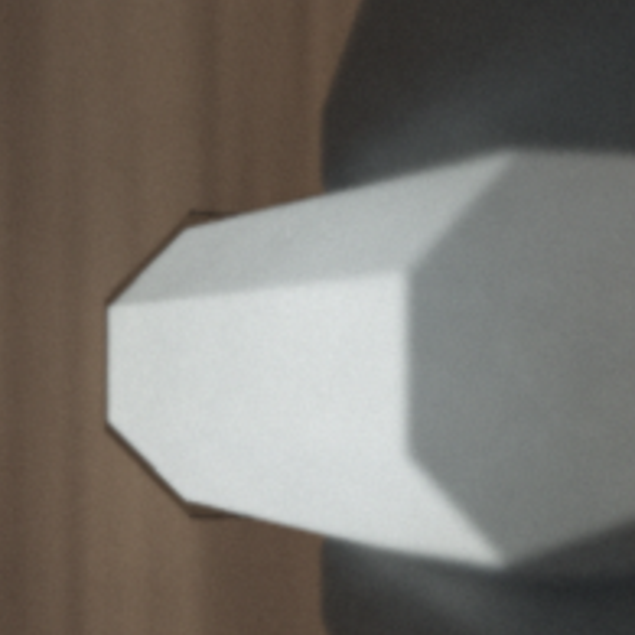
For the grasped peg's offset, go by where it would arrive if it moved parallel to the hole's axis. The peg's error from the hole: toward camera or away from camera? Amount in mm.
Toward camera, 1.0 mm.
